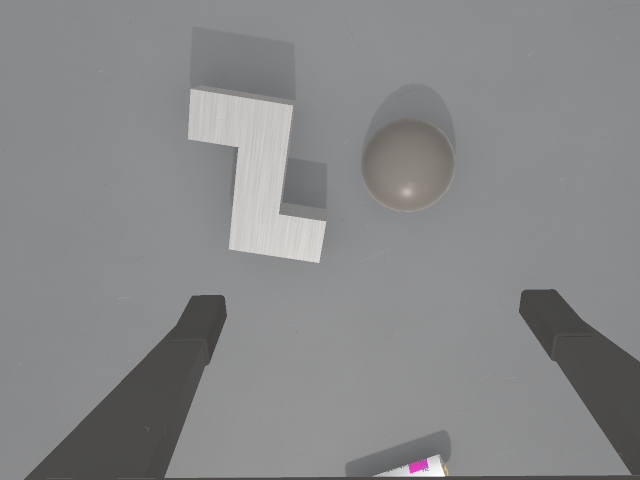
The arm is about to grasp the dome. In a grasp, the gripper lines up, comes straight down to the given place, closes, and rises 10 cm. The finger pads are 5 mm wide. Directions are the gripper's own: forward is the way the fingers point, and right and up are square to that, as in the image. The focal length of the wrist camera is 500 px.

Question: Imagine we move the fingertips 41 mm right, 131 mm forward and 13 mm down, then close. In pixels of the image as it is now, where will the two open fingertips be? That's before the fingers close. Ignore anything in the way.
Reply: (352, 205) and (508, 201)

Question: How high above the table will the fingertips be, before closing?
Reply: 11 mm

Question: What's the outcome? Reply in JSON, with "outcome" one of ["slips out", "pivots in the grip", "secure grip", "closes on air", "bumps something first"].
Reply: {"outcome": "slips out"}
